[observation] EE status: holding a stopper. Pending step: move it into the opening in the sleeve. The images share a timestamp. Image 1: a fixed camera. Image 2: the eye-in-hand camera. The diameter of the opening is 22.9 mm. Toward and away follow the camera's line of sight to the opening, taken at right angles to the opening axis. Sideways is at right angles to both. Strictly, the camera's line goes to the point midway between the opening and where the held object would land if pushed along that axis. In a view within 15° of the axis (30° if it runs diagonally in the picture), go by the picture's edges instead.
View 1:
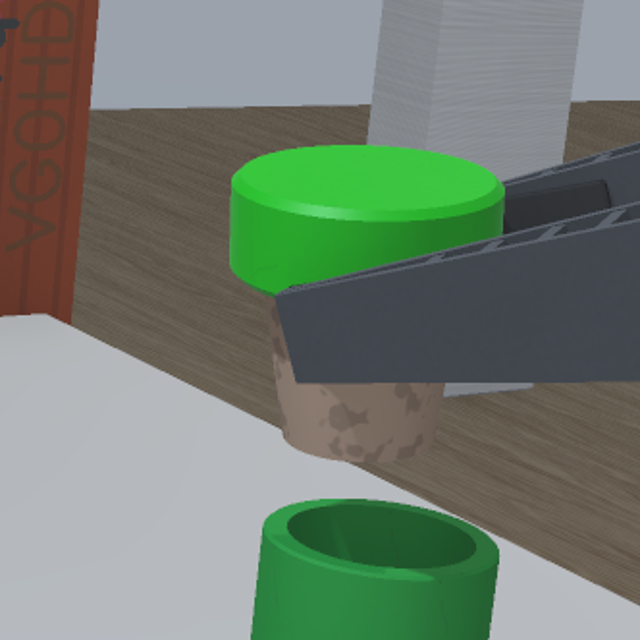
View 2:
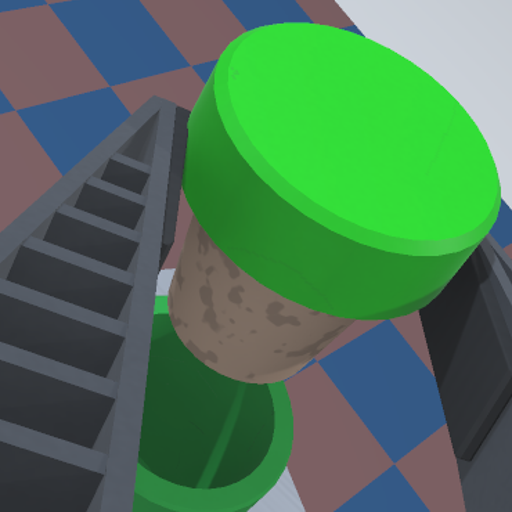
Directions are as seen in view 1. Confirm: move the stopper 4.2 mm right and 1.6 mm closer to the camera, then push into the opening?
No. Tilt the stopper's back end 4° right and 4° farther from the camera, pivoting on its lower end. Then make that move, and push it straight in.
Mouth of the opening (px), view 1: x=381, y=535
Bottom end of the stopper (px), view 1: x=358, y=435
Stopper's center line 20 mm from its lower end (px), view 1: x=364, y=274
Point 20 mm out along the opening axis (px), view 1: x=400, y=374
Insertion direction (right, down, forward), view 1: [-0.10, 0.96, 0.24]
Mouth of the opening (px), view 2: x=189, y=396
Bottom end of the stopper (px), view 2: x=242, y=316
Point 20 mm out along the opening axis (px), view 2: x=270, y=306
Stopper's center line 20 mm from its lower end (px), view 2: x=316, y=202
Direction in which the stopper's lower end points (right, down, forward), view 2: [-0.44, 0.69, 0.57]
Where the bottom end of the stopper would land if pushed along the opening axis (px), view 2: x=198, y=367
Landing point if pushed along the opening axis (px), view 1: x=347, y=527
